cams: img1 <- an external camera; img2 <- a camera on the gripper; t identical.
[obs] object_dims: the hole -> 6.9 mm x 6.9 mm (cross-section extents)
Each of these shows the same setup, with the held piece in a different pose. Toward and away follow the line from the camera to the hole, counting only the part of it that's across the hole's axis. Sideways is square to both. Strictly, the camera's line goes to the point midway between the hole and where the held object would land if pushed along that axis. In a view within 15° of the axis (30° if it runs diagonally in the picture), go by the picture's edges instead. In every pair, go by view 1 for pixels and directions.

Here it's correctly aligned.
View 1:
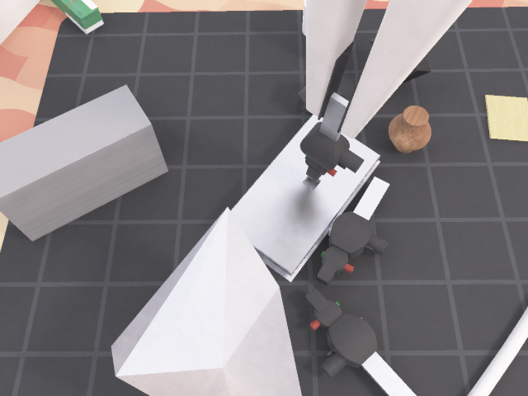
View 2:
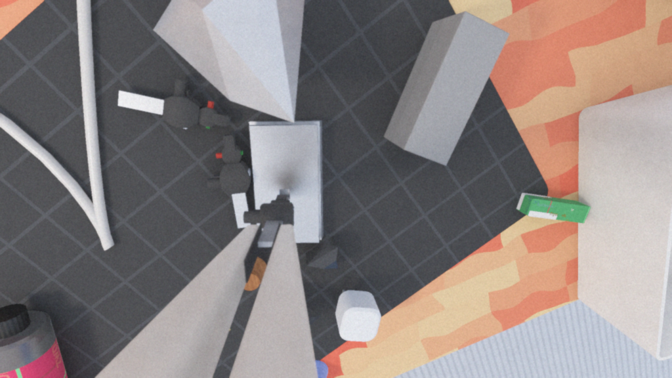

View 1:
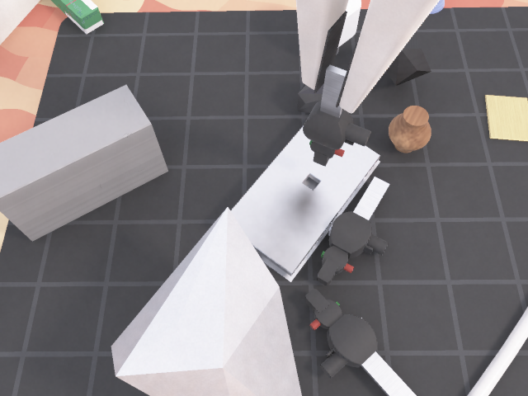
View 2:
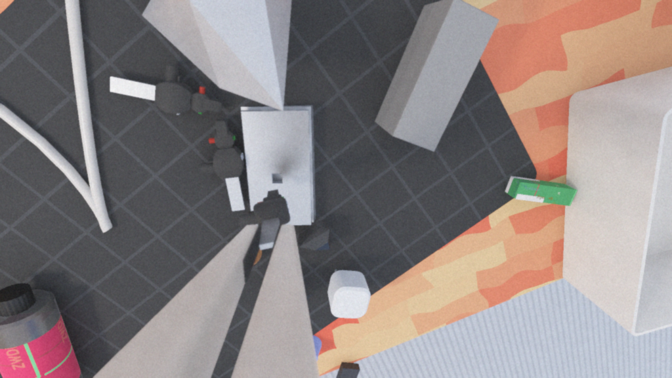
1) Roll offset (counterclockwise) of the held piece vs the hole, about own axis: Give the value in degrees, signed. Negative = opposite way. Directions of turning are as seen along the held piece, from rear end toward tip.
9.8

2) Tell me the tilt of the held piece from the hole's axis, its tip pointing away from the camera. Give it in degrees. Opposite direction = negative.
-1.5

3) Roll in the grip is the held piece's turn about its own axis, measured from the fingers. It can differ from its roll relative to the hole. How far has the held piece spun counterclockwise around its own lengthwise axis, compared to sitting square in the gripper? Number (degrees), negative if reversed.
9.8

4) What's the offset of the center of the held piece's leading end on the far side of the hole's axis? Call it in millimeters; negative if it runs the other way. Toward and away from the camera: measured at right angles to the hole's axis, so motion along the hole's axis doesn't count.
3.9

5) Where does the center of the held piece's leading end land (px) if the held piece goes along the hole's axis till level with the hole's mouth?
(315, 176)

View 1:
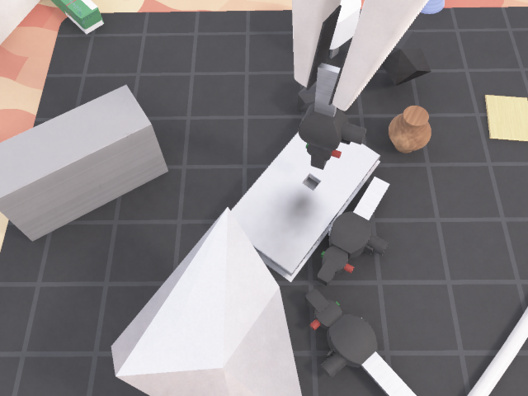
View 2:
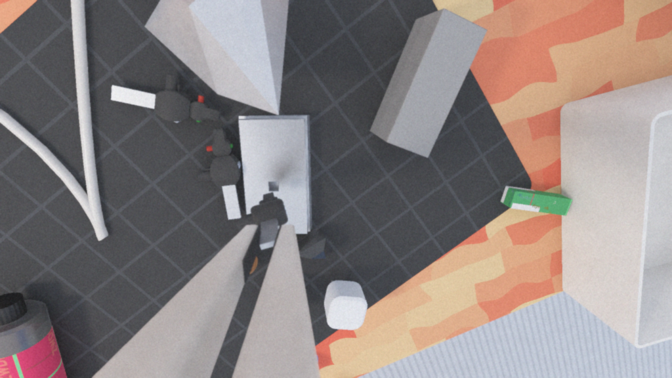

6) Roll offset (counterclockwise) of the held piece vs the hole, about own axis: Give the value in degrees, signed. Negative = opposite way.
12.6

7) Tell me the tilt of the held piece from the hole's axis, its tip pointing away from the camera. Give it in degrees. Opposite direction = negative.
-4.0

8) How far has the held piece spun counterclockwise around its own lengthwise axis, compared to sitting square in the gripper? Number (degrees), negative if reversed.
12.5

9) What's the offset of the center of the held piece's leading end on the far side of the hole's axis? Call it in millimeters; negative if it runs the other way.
1.2

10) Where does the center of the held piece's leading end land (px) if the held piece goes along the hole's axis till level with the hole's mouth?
(313, 180)
